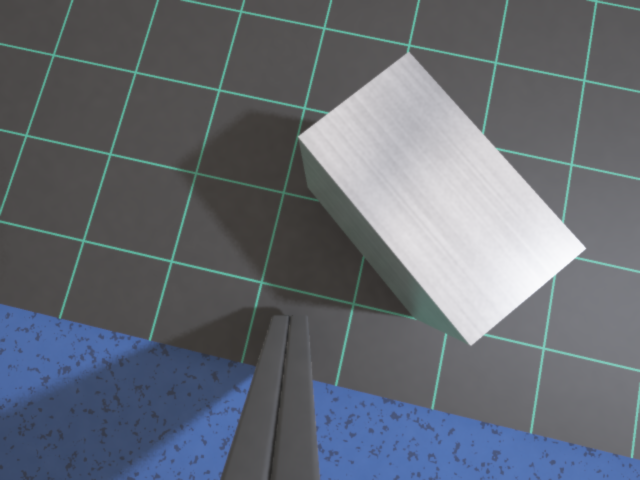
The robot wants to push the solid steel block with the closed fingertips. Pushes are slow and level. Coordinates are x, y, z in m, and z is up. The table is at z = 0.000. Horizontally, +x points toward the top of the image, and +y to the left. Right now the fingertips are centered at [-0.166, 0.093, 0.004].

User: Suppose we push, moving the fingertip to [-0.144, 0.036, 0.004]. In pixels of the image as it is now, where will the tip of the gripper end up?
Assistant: [481, 254]

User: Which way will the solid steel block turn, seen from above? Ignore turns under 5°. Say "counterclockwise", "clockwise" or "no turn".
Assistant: counterclockwise
